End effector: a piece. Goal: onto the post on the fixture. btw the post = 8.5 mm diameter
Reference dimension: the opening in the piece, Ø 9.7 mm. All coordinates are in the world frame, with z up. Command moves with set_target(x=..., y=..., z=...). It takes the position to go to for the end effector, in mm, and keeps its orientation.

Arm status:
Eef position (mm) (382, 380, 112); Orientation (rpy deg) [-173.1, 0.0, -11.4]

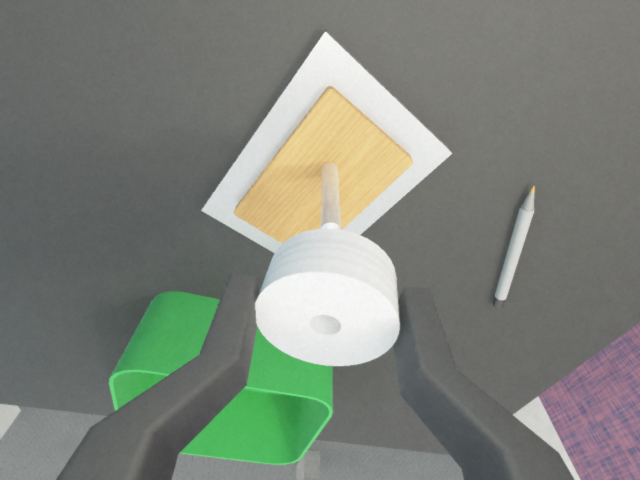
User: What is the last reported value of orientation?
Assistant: [-173.1, 0.0, -11.4]
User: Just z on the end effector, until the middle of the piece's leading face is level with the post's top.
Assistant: set_target(x=382, y=380, z=85)
